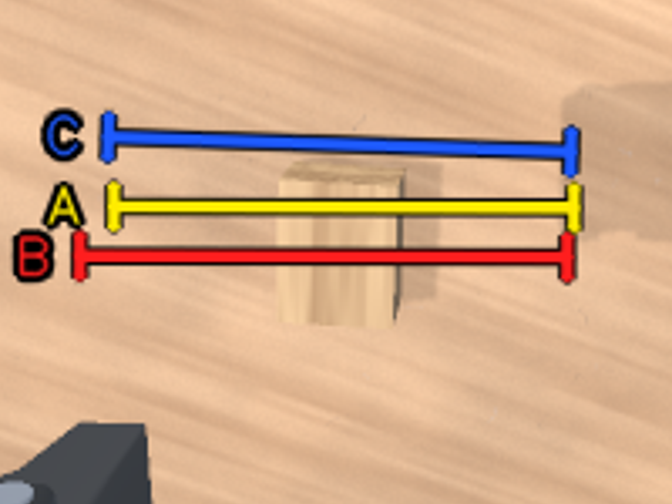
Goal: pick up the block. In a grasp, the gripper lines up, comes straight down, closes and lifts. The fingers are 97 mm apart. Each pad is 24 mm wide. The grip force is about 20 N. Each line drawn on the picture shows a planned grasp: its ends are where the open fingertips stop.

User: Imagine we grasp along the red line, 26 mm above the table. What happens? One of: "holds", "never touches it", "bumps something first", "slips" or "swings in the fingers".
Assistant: never touches it
